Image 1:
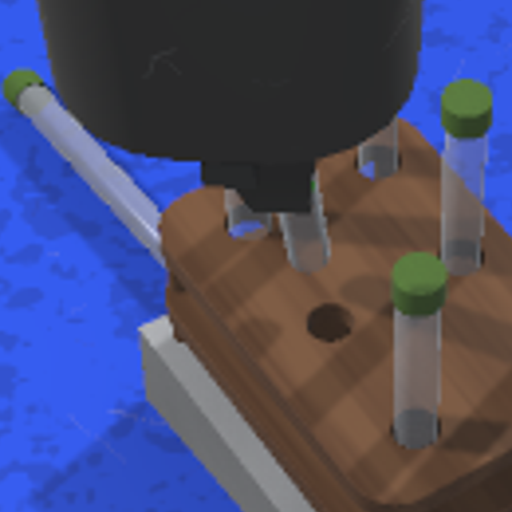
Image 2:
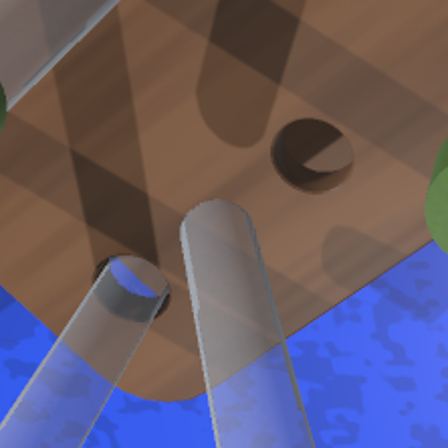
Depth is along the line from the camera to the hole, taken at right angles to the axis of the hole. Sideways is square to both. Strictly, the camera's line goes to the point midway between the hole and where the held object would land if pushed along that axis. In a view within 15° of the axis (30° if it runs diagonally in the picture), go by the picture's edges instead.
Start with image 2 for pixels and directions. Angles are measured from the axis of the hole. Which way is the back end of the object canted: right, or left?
It's canted right.

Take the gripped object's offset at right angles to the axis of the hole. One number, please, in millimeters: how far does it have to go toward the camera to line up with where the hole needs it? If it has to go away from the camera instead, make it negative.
+10.2 mm

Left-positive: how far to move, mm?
-6.9 mm
